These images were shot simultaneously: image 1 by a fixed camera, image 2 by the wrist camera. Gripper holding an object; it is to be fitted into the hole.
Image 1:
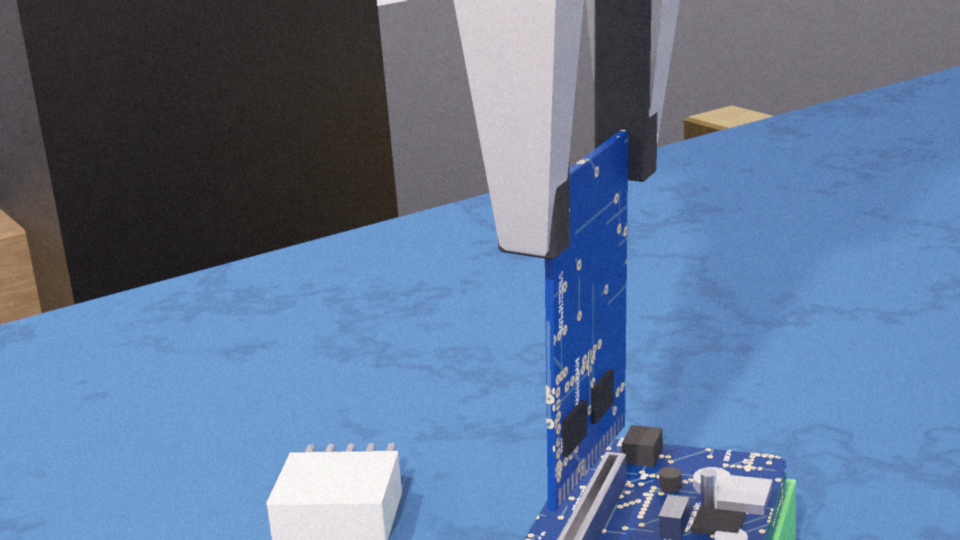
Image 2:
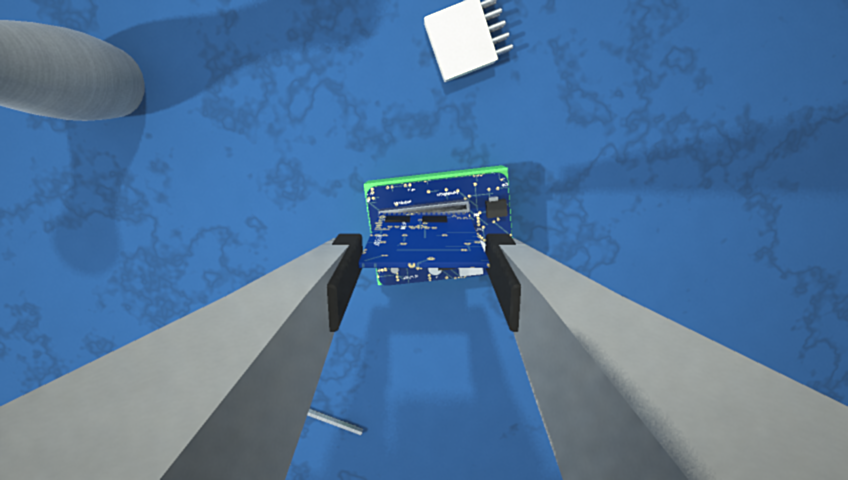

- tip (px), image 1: (588, 466)
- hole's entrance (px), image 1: (590, 498)
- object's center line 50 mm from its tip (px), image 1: (588, 226)
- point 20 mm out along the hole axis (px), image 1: (585, 407)
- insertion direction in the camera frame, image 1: [0.07, 0.93, 0.36]
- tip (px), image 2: (423, 214)
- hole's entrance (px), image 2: (424, 211)
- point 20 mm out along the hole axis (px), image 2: (423, 220)
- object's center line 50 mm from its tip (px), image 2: (423, 250)
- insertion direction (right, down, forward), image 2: [0.00, -0.23, 0.97]
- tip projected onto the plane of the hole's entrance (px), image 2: (424, 211)
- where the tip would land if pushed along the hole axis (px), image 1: (590, 498)
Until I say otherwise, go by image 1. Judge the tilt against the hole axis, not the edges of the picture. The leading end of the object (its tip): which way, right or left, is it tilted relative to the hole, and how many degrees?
Left, 3°
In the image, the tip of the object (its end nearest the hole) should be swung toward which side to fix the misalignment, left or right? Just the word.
right
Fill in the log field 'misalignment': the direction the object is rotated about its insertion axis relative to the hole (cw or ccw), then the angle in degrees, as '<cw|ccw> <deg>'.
cw 7
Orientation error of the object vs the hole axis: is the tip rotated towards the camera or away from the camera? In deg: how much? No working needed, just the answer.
away, 1 degree
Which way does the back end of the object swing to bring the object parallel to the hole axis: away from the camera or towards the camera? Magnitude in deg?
away, 1 degree
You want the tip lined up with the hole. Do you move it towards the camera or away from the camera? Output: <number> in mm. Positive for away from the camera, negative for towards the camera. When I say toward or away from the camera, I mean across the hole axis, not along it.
0.0
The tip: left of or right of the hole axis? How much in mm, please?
left, 0.1 mm
